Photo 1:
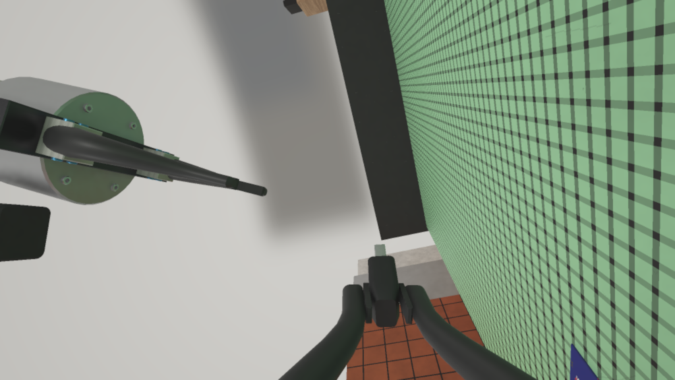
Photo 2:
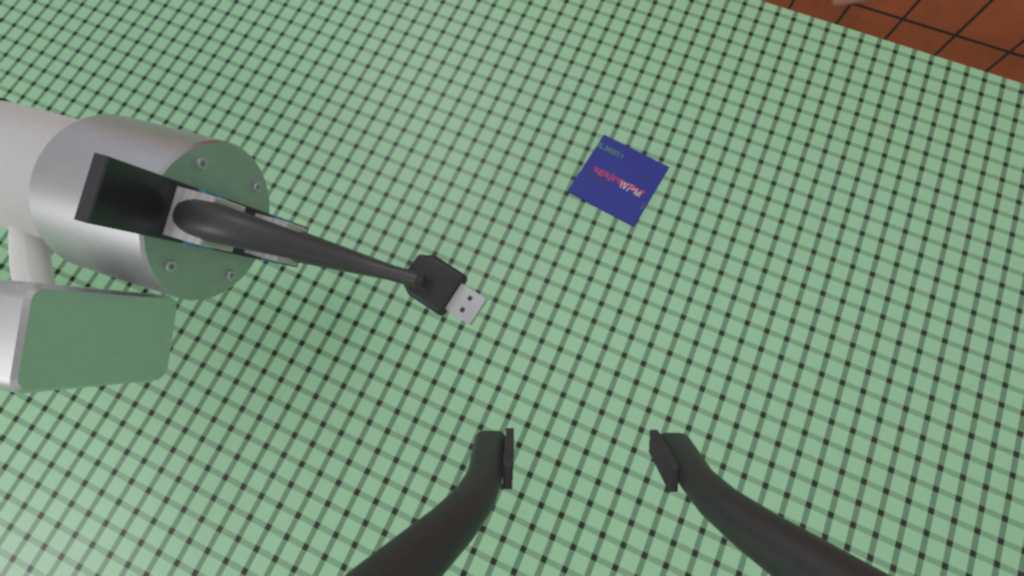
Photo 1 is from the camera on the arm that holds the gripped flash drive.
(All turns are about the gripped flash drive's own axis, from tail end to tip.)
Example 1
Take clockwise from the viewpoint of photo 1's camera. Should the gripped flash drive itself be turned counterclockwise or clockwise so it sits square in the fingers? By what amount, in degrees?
Clockwise, 6°
